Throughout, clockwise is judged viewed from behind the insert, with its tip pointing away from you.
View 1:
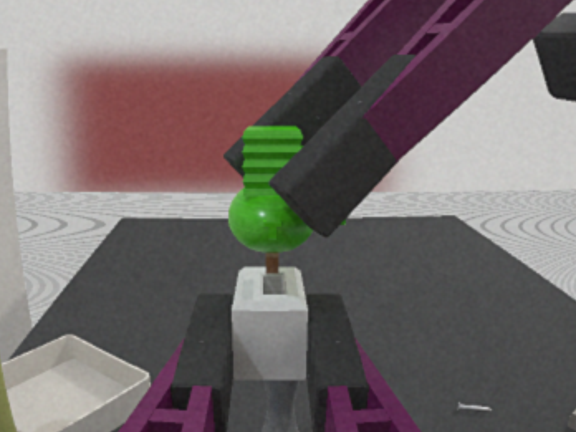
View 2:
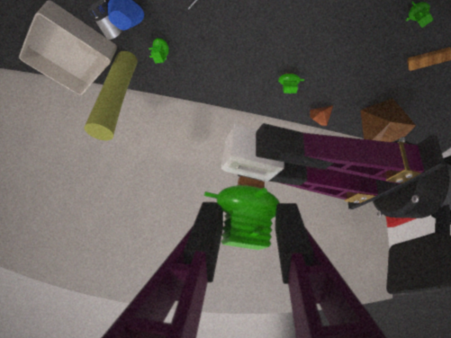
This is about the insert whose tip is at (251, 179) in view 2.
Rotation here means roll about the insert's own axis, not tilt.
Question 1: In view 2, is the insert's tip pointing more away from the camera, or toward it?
Away

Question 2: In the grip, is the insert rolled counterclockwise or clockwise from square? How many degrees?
21.0° clockwise
